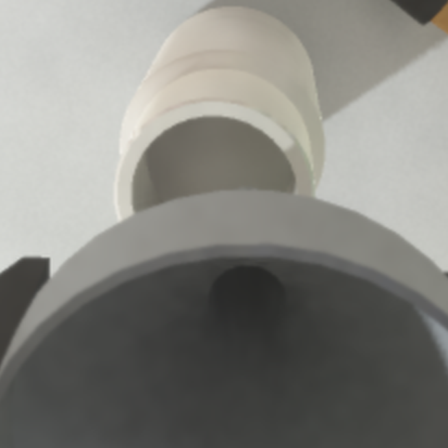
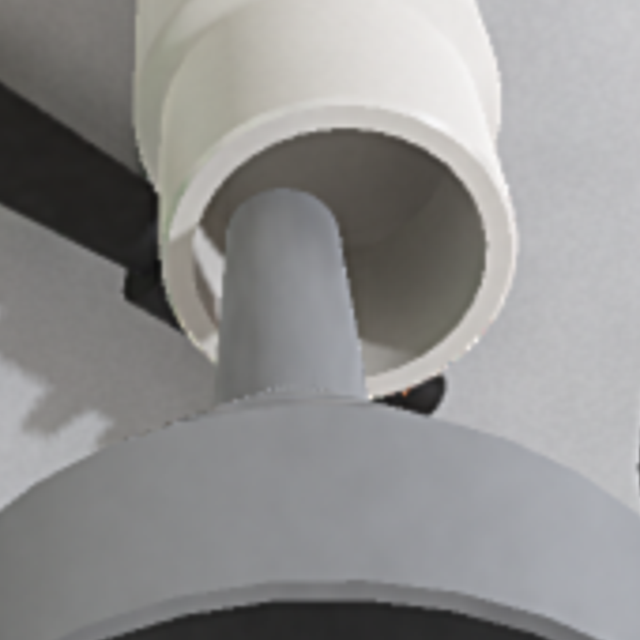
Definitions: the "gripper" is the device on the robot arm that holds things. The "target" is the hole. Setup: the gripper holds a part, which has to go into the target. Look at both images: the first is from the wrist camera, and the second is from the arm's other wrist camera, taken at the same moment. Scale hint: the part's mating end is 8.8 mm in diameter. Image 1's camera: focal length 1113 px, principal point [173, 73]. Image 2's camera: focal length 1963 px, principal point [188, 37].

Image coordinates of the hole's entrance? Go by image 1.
[213, 196]
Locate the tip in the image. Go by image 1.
[246, 217]
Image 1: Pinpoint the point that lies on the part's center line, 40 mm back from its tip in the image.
[248, 399]
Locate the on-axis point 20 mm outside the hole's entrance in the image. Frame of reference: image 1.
[202, 261]
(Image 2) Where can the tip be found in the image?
[282, 238]
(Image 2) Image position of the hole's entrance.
[339, 258]
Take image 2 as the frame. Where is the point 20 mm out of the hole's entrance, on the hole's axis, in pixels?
[369, 455]
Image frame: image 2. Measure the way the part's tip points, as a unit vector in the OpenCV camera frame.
[0.02, -0.41, 0.91]
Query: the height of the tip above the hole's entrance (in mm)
0.8 mm
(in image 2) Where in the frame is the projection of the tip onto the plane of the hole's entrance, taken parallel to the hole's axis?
[281, 231]
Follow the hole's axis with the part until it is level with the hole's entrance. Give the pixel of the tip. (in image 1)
[246, 214]
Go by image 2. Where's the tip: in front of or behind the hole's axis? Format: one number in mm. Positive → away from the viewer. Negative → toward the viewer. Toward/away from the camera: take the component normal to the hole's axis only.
-2.5
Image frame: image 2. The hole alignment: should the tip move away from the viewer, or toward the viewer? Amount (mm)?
away, 2.5 mm
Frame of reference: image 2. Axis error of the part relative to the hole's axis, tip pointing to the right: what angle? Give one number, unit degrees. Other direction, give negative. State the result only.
1
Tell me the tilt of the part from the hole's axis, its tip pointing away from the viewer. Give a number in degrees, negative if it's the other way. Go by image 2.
1
